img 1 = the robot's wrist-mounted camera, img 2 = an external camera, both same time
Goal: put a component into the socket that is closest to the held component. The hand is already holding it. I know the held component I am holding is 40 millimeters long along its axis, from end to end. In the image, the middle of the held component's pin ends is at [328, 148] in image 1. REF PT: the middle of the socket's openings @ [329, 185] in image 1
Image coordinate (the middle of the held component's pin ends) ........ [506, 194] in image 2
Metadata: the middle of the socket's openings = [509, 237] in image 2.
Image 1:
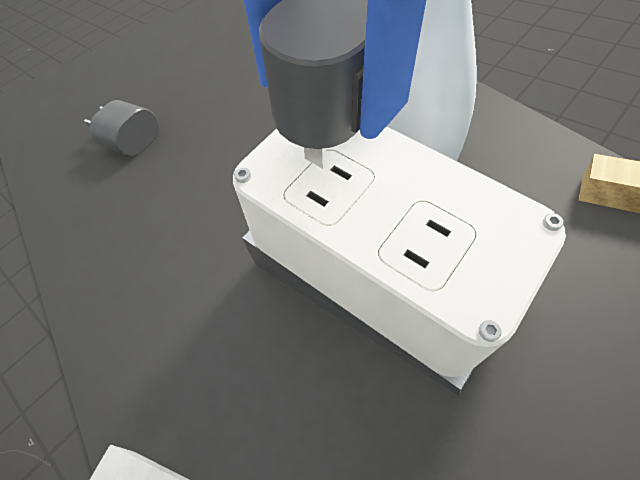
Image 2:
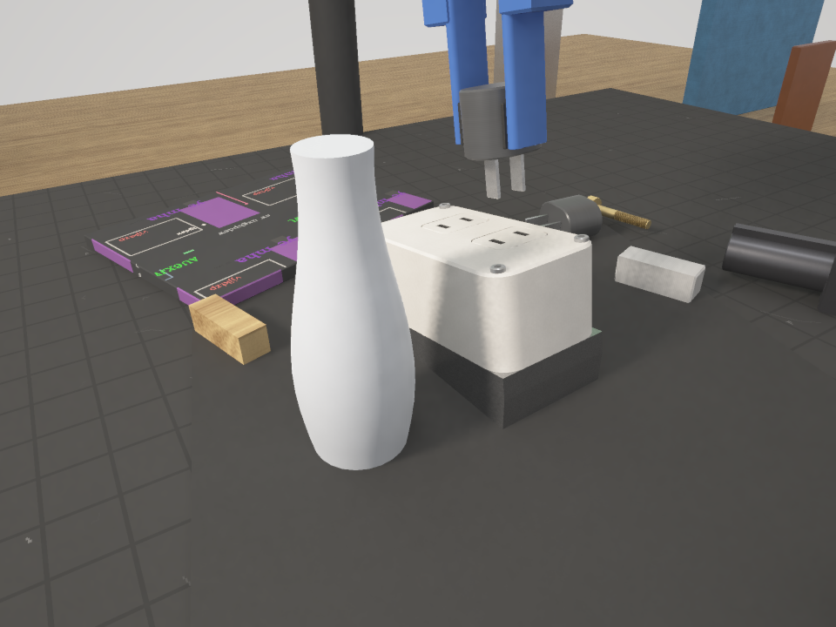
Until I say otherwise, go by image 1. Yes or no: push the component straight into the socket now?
Yes. It's lined up and straight, so push it straight in.
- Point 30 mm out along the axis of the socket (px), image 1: [327, 115]
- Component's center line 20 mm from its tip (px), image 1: [328, 93]
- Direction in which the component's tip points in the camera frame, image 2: [0.12, 0.91, 0.39]
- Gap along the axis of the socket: 1.7 cm
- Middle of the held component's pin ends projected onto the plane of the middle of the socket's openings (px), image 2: [508, 237]
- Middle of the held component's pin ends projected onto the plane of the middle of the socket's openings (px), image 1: [329, 185]

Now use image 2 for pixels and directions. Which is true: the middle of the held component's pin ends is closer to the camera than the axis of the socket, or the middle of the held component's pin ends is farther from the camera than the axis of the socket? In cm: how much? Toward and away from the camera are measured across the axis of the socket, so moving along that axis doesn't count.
0.0 cm
